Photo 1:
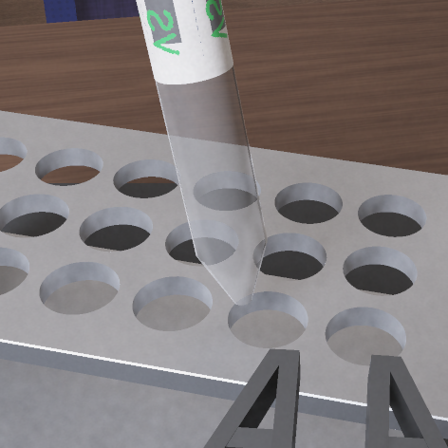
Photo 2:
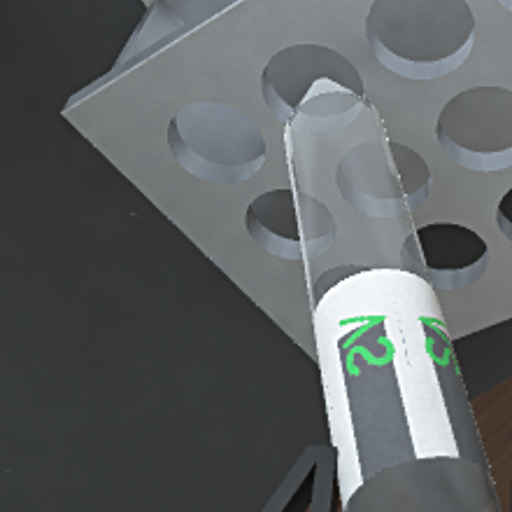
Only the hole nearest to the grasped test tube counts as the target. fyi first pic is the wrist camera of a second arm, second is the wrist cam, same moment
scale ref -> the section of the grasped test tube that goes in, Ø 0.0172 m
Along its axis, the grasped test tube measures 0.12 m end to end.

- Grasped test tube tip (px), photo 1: (243, 300)
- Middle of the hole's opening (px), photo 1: (267, 318)
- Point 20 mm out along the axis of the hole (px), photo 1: (268, 257)
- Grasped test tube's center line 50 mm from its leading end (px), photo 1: (202, 110)
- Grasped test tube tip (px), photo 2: (323, 88)
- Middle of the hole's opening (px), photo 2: (312, 91)
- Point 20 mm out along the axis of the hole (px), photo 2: (296, 150)
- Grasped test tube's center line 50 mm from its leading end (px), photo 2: (366, 270)
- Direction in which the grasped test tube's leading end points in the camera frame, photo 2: [-0.21, -0.67, 0.71]
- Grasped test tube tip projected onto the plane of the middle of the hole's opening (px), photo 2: (328, 68)
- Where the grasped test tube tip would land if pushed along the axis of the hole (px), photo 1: (243, 321)
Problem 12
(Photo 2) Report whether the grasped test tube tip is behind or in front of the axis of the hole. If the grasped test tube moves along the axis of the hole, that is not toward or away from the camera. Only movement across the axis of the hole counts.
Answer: In front
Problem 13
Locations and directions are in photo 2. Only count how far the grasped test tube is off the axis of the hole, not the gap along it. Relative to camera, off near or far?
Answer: Near
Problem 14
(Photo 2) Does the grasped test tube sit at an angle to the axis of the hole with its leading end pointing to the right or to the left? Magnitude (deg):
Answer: Left, 14°
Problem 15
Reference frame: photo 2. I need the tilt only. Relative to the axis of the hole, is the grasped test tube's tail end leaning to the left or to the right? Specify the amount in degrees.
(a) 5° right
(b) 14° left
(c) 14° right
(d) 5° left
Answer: c
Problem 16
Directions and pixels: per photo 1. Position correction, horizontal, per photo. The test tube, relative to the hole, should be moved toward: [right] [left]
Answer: Right
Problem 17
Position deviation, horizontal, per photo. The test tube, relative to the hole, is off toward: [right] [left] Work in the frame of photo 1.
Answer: Left
